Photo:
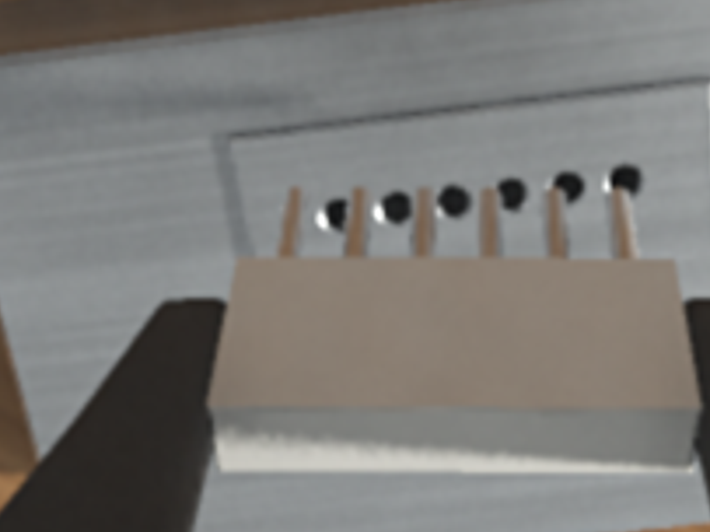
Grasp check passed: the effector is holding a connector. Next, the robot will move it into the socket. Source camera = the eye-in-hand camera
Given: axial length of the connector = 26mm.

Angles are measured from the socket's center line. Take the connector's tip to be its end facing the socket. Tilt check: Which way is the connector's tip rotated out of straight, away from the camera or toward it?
The tip is rotated 14° toward the camera.
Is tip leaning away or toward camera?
toward
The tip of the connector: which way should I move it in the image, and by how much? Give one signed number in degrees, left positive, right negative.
3°
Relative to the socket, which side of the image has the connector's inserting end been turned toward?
Right
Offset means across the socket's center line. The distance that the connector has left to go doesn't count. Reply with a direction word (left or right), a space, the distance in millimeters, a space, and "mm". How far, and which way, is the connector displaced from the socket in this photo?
left 2 mm
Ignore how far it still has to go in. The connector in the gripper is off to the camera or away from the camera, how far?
To the camera, 5 mm.
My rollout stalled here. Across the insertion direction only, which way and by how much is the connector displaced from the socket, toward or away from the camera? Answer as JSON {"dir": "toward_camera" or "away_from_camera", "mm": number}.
{"dir": "toward_camera", "mm": 5}
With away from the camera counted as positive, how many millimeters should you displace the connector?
5 mm
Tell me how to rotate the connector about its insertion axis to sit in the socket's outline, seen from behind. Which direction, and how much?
Counterclockwise, 7 degrees
